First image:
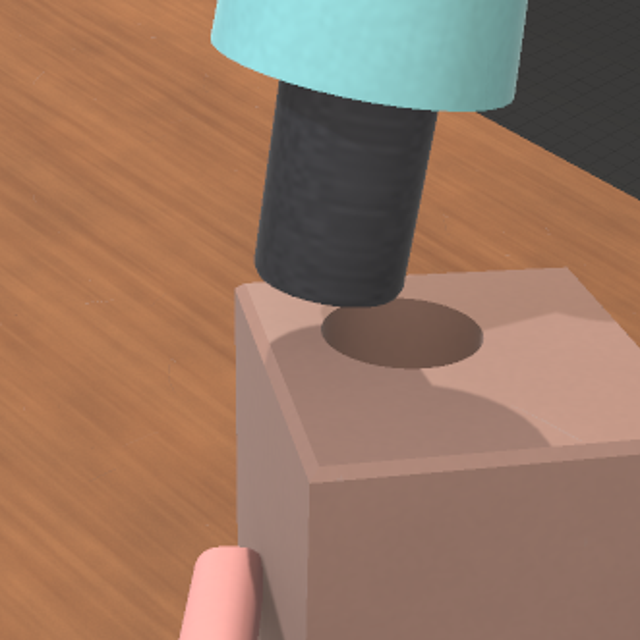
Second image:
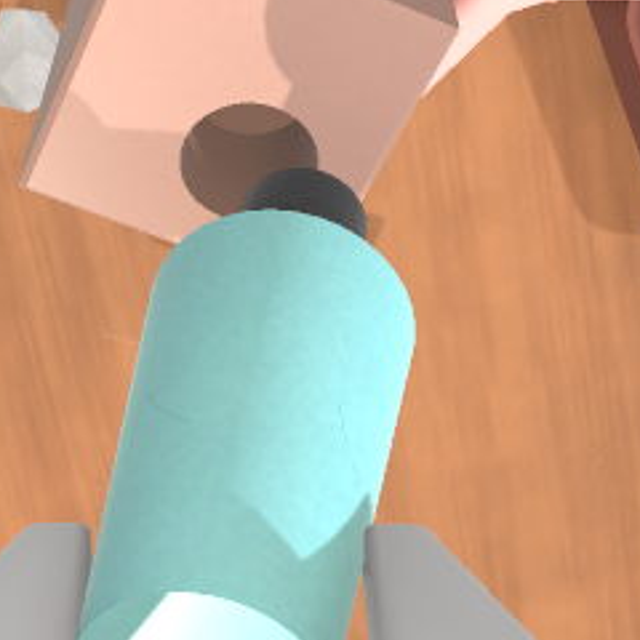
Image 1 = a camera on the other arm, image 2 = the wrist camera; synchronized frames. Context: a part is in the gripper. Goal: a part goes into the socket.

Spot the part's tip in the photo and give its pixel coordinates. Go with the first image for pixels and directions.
(328, 278)

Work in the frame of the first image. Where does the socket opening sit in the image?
(402, 331)

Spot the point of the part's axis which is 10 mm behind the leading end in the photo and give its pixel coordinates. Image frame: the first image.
(349, 150)

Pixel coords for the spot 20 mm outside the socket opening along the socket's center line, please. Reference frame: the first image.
(418, 74)

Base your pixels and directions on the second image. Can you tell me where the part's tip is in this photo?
(304, 220)

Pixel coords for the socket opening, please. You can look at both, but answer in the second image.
(249, 163)

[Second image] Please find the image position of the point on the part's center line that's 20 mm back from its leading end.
(274, 353)

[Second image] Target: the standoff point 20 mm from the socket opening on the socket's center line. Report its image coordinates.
(245, 295)

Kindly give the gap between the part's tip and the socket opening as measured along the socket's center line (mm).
4.4

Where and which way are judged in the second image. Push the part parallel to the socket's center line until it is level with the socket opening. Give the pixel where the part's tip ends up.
(303, 193)

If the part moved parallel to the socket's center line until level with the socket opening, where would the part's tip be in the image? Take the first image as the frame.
(326, 330)

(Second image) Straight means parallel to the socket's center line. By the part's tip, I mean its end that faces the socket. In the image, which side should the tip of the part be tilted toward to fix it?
Left

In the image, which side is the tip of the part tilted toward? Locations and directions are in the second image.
Right

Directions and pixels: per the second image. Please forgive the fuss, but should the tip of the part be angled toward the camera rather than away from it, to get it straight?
Yes

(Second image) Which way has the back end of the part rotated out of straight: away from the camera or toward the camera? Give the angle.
Toward the camera, 2°

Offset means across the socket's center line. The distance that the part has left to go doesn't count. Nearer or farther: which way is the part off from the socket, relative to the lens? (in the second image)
Farther

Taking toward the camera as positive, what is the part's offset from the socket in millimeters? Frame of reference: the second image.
-3.3 mm

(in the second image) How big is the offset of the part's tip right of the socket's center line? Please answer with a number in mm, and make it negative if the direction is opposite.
5.0

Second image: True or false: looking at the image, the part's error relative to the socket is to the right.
True

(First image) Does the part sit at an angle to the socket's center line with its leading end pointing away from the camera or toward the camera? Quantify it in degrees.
3° toward
